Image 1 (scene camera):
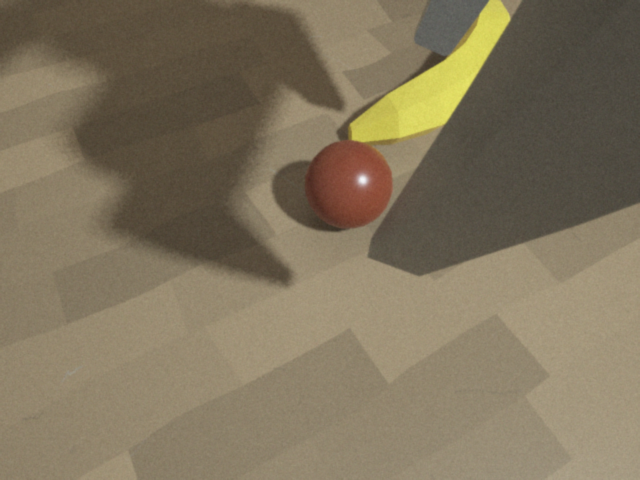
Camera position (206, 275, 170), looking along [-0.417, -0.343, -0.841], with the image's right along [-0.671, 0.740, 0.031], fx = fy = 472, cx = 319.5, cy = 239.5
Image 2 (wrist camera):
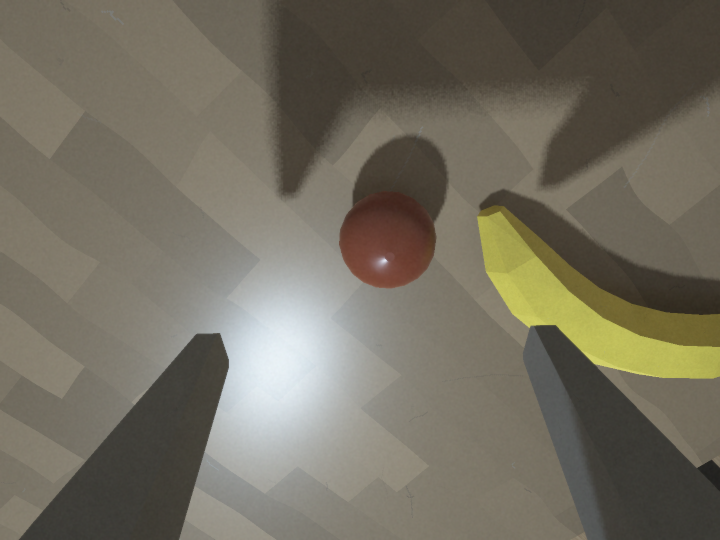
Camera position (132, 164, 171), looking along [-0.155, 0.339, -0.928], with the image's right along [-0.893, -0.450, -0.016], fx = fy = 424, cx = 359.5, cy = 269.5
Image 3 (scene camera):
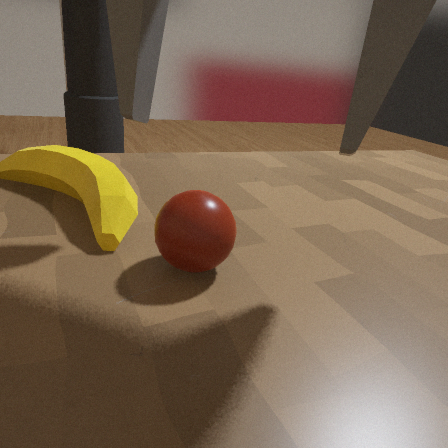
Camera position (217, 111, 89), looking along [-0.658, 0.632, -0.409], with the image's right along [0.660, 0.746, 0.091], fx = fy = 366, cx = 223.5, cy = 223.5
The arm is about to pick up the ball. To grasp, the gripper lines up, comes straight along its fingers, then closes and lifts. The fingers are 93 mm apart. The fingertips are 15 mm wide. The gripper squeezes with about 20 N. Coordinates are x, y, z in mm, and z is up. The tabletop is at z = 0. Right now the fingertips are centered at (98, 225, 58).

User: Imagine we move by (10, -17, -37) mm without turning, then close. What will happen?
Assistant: It's held firmly, and lifts cleanly.

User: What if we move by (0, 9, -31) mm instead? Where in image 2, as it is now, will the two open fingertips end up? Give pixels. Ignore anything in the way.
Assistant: (241, 322) and (483, 316)

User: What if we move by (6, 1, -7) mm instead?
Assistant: (213, 328) and (501, 321)

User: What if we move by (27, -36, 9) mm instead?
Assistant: (160, 214) and (533, 202)

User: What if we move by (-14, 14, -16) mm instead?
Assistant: (260, 368) and (519, 363)
